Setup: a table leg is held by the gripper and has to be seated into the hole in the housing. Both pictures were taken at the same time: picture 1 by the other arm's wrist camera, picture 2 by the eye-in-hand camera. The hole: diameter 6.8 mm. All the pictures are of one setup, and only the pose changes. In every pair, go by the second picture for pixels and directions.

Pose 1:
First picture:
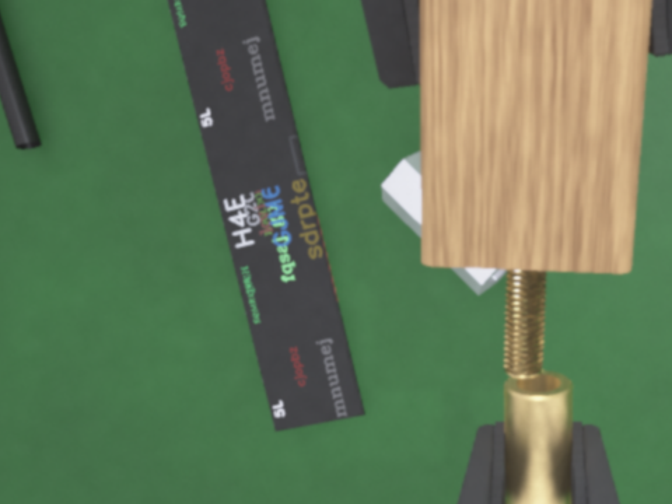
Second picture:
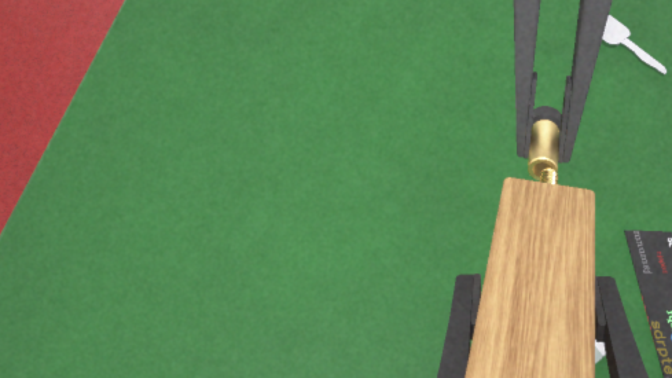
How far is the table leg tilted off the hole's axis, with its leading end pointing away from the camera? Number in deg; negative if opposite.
+3
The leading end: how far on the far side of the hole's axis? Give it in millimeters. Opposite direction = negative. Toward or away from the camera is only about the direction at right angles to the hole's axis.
+0.1

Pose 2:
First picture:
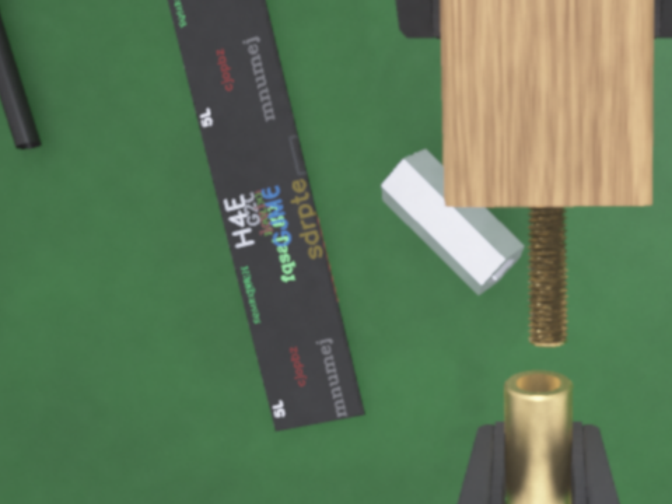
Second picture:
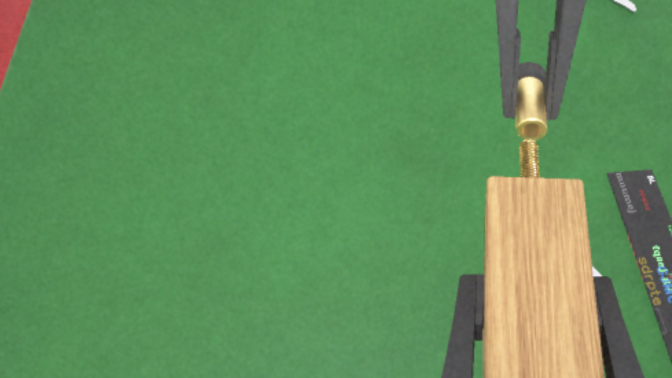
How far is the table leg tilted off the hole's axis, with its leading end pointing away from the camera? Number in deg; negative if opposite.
-8
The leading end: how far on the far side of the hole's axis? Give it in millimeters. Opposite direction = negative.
-0.5

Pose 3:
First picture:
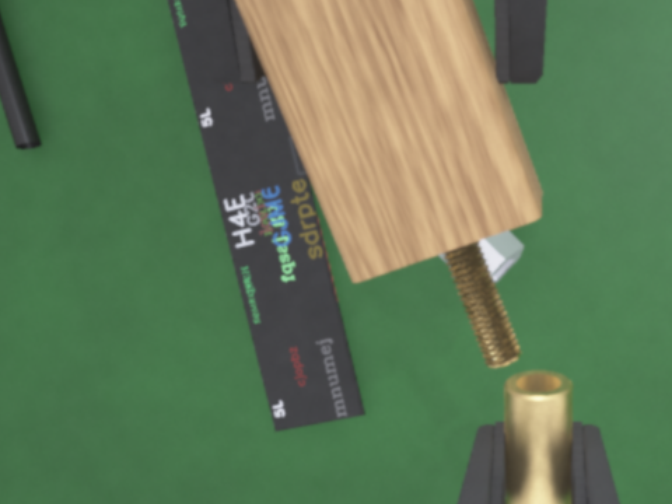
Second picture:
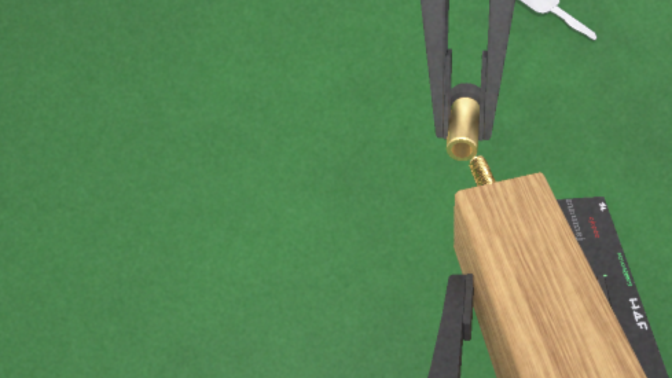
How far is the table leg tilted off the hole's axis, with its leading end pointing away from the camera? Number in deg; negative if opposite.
-2
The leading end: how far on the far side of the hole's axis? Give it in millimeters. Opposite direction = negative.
+2.1

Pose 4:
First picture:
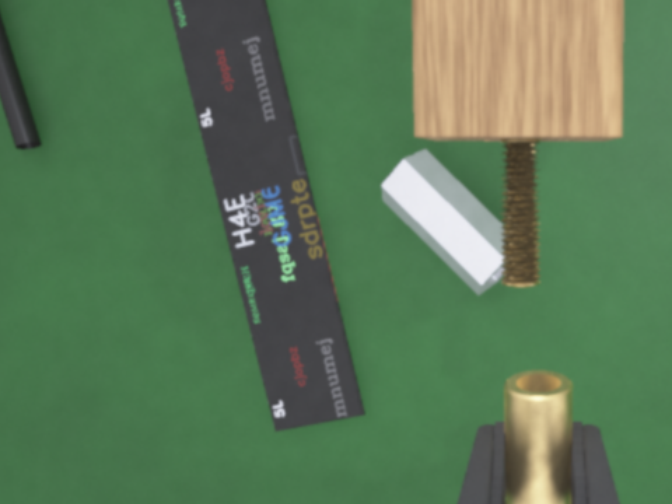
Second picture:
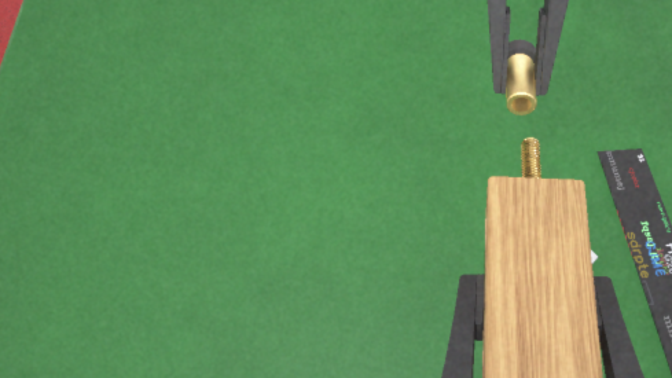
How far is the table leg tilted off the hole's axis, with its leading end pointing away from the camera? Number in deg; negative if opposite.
-9
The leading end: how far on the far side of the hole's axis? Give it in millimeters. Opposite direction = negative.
+3.0

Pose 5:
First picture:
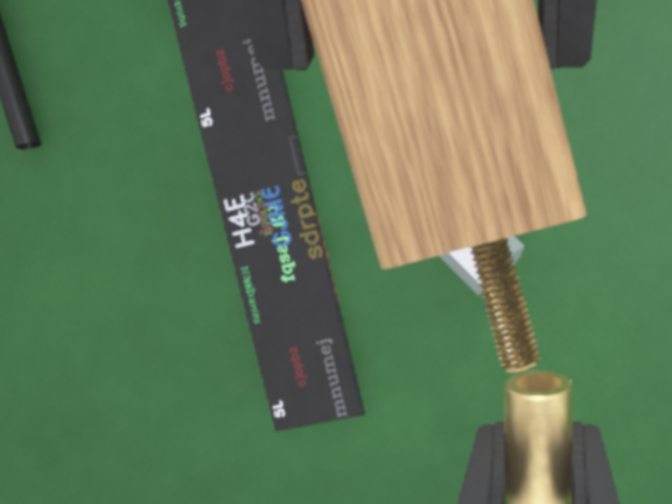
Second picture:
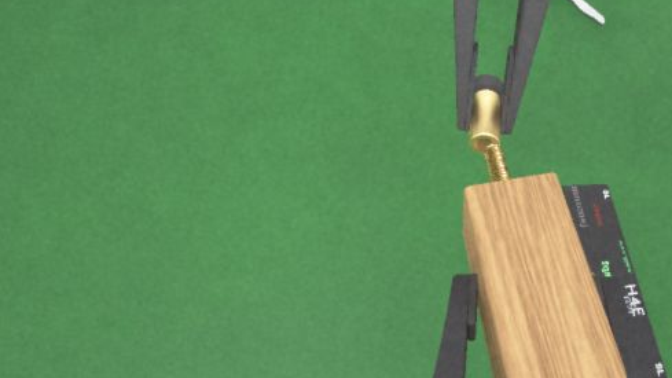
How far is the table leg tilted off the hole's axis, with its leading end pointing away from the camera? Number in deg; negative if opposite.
-5
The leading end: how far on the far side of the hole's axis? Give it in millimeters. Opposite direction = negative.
-2.3

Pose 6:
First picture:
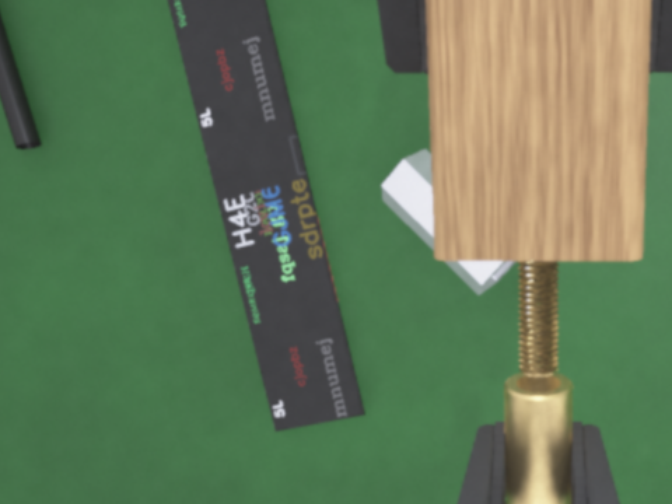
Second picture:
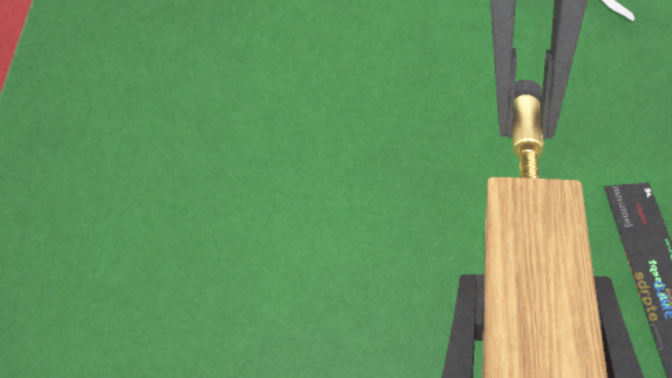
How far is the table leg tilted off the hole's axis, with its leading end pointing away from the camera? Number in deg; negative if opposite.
0
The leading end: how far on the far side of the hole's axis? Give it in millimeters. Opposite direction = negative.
0.0
